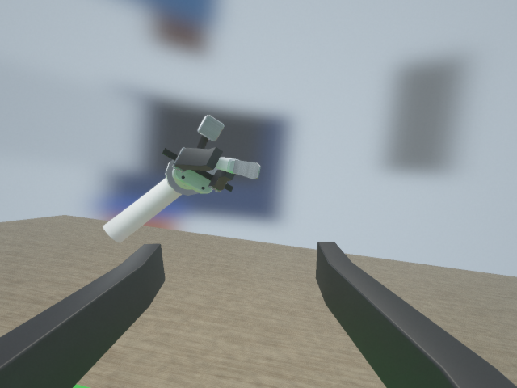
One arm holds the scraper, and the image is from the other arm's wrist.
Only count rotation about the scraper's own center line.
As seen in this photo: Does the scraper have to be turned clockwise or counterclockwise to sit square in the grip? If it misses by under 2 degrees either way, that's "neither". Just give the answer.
clockwise
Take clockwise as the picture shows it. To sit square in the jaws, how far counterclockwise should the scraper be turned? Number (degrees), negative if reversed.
-19
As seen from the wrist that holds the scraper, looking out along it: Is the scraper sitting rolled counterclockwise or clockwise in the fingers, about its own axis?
clockwise
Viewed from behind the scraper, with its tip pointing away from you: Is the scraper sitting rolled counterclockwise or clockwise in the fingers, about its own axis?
clockwise
